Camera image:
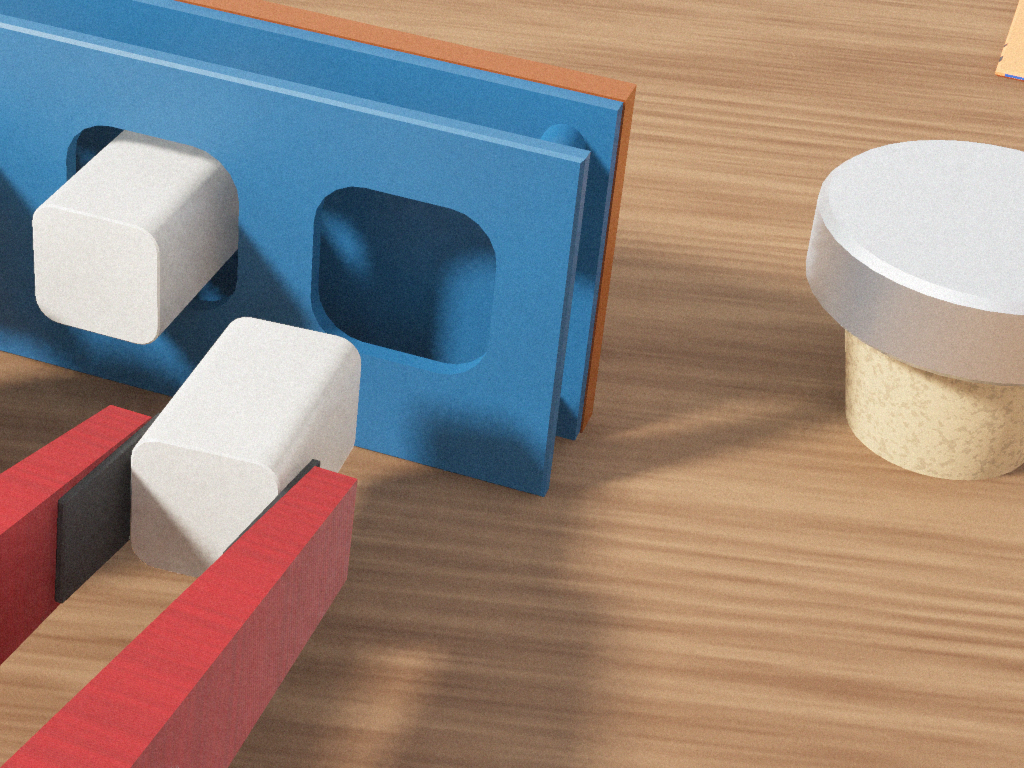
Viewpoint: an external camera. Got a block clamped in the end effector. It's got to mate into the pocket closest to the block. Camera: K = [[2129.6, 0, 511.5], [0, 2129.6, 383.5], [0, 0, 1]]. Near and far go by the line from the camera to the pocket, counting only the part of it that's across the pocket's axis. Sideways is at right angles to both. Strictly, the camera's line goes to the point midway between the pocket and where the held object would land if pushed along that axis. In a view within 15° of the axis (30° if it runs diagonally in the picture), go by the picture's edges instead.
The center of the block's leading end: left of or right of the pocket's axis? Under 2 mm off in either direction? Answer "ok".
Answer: Left

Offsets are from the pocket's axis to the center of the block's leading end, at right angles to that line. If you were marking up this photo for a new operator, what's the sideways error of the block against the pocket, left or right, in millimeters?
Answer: Left, 2.6 mm

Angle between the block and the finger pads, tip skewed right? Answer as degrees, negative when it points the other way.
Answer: -6.5

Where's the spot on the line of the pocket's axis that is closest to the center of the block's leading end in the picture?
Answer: (346, 355)

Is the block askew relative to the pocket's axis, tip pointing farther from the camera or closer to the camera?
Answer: Farther

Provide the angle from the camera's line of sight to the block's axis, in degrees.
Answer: 34.8 deg

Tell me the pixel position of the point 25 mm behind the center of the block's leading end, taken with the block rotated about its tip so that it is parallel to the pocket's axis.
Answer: (189, 519)

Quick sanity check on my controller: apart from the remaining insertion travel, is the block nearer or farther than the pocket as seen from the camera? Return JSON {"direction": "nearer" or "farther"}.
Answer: {"direction": "farther"}

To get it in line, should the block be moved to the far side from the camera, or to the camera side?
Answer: To the camera side, 8.1 mm.

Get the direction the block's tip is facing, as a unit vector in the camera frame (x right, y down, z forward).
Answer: [0.23, -0.47, 0.85]

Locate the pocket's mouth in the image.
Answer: (401, 282)

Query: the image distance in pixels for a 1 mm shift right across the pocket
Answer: 9.1

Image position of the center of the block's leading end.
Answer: (291, 387)

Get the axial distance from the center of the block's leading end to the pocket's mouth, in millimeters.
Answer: 16.2 mm
